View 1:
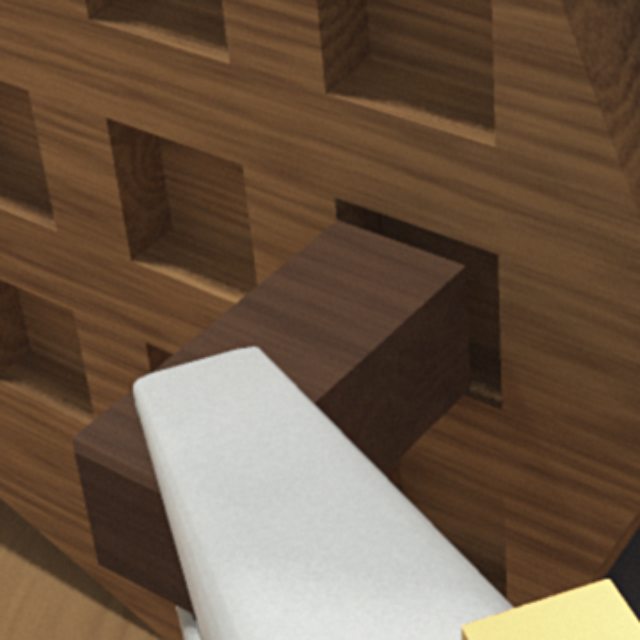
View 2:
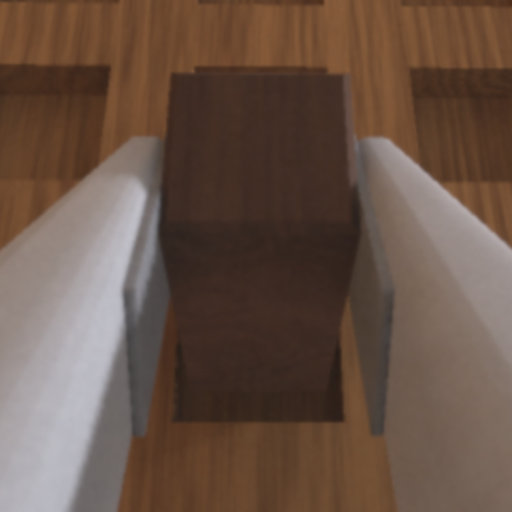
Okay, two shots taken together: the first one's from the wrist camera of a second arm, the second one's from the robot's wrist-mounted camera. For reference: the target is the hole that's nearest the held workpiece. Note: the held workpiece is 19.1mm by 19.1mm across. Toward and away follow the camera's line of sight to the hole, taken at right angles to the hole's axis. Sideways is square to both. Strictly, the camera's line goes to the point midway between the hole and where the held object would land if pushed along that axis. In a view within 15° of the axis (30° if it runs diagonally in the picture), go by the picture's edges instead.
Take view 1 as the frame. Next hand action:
It's lined up and straight, so guide it straight in.
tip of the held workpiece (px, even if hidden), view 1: x=408, y=301
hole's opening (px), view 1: x=418, y=304
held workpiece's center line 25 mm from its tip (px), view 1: x=286, y=410
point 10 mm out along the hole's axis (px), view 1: x=372, y=346
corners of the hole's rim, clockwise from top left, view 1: x=334, y=197, x=498, y=254, x=502, y=410, x=348, y=348
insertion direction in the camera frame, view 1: [0.62, -0.53, 0.58]
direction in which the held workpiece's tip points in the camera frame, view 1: [0.62, -0.53, 0.58]
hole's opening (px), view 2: x=258, y=339
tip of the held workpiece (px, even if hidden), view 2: x=258, y=328
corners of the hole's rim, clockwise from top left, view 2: x=181, y=263, x=336, y=264, x=344, y=422, x=171, y=422
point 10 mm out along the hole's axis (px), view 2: x=258, y=313
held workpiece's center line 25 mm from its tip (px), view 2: x=259, y=255
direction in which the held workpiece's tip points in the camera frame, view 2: [-0.02, 0.56, 0.83]
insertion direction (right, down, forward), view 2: [-0.02, 0.56, 0.83]
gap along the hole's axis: 0 mm
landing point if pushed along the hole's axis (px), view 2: x=258, y=329
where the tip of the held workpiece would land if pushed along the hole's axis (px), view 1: x=408, y=300
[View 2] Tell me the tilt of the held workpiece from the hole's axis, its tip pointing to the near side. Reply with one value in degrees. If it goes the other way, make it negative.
0
